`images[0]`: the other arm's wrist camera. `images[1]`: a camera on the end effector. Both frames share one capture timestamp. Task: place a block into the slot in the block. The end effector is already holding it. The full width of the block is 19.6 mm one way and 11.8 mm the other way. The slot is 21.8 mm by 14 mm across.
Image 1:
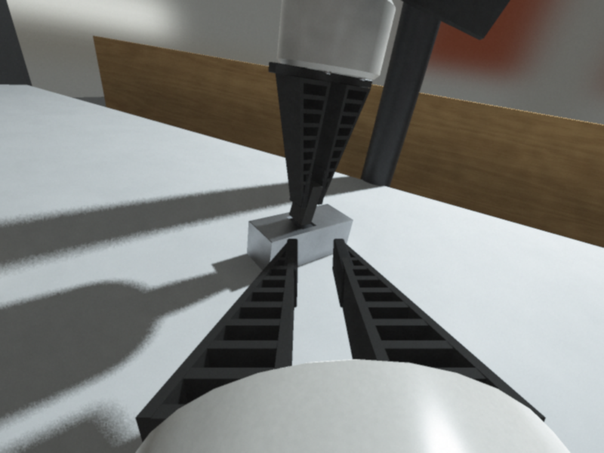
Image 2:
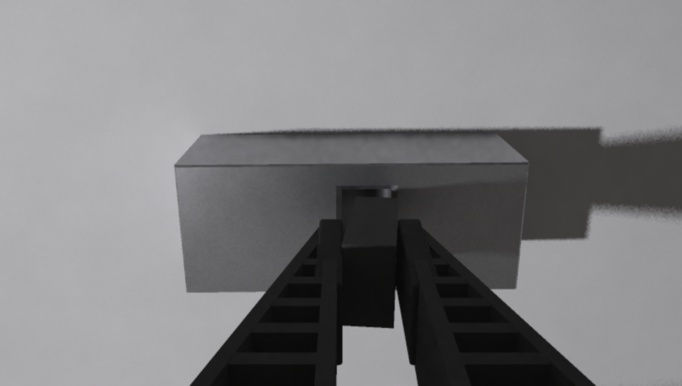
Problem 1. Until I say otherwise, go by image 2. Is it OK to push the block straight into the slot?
No. Swing the block's tail end 6 deg to the right and 4 deg further from the camera, pivoting on its leading end. Shift the block 2.6 mm to the left. Then slide it straight in.
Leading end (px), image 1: (299, 219)
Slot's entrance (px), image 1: (301, 221)
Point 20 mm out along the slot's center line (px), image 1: (304, 202)
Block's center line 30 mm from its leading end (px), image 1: (308, 190)
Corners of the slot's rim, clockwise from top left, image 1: (288, 217), (300, 214), (314, 225), (302, 228)
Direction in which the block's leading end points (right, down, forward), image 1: [-0.27, 0.85, 0.45]
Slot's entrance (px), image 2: (366, 227)
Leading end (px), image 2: (376, 230)
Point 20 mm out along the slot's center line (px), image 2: (370, 257)
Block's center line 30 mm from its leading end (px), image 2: (370, 272)
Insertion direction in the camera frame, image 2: [-0.02, -0.32, 0.95]
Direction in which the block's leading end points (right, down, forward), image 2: [0.10, -0.27, 0.96]
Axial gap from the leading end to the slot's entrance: 2.5 mm
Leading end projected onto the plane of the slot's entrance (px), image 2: (375, 227)
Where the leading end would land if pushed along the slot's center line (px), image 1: (299, 221)
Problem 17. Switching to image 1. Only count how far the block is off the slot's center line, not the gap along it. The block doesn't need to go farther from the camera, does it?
Yes, it does.
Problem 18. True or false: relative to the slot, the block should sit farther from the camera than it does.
True
